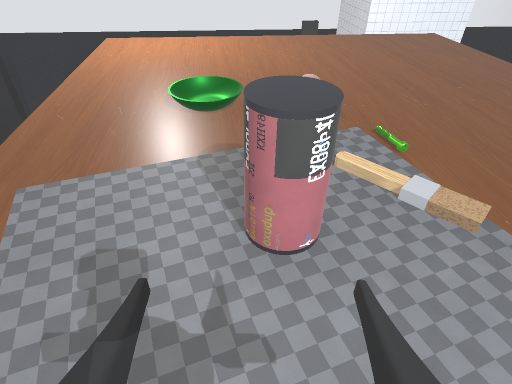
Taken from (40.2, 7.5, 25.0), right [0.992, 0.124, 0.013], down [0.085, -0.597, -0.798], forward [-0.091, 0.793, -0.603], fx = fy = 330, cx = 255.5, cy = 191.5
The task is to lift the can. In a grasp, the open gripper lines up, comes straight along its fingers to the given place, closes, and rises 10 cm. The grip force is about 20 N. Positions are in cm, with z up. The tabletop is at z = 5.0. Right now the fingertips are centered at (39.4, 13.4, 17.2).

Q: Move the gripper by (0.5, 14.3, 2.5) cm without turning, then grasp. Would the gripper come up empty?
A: Yes

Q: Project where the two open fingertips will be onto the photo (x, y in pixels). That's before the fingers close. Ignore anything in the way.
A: (243, 56) and (344, 57)

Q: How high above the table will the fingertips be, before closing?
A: 14.7 cm

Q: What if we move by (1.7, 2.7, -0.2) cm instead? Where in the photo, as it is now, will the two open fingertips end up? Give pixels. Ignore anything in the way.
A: (226, 229) and (394, 231)

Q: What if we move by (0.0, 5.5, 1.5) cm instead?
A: (195, 145) and (346, 147)

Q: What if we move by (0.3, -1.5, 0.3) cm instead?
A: (133, 327) and (374, 328)

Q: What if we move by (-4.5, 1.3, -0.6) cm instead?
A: (39, 250) and (214, 251)

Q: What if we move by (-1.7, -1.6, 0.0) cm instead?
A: (60, 330) and (295, 331)
